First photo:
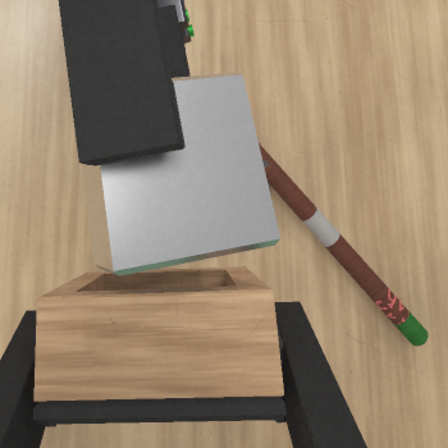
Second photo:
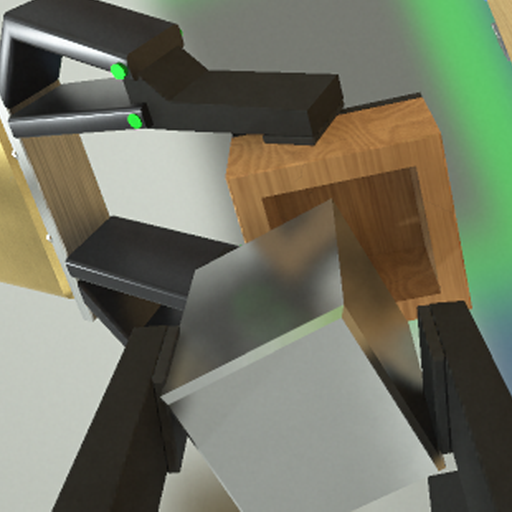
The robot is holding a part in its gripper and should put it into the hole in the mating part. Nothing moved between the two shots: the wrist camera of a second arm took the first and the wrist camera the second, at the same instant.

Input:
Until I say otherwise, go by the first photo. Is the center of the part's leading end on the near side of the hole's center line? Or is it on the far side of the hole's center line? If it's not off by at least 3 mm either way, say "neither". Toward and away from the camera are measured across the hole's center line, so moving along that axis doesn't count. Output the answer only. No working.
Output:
Near side
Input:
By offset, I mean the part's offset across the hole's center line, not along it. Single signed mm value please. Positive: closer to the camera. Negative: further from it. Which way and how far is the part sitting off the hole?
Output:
14
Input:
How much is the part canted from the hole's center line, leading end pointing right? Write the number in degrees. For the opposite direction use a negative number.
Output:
7
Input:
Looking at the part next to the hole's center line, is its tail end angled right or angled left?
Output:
Left
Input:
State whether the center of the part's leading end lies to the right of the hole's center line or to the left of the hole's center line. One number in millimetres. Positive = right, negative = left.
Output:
5
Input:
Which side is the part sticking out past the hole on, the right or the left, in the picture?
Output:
right
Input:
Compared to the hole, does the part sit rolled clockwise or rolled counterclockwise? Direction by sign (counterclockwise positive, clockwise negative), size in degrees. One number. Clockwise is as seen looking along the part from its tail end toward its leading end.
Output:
17
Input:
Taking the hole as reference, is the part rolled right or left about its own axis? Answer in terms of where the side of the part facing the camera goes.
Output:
Right
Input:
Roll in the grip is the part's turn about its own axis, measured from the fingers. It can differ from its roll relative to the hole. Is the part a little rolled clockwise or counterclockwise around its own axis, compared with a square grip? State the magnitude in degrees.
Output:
24° counterclockwise
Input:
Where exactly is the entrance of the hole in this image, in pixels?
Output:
(160, 279)
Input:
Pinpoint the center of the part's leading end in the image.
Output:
(178, 257)
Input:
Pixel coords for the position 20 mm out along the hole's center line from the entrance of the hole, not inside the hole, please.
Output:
(157, 201)
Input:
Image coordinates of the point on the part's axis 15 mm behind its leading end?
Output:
(167, 194)
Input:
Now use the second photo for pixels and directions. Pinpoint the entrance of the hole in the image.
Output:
(353, 246)
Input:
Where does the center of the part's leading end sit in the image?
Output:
(302, 294)
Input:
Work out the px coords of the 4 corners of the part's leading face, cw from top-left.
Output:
(202, 269), (329, 202), (401, 319), (276, 380)
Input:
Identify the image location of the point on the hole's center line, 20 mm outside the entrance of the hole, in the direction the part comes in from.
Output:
(364, 308)
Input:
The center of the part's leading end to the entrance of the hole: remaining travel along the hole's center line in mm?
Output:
6 mm
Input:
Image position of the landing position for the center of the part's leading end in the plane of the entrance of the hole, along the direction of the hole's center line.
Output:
(301, 276)
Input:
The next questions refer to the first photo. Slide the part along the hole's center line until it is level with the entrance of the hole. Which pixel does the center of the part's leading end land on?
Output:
(179, 285)
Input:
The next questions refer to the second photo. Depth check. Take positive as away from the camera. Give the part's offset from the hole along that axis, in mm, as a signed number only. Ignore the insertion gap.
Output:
+7
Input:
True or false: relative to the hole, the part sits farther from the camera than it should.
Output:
True
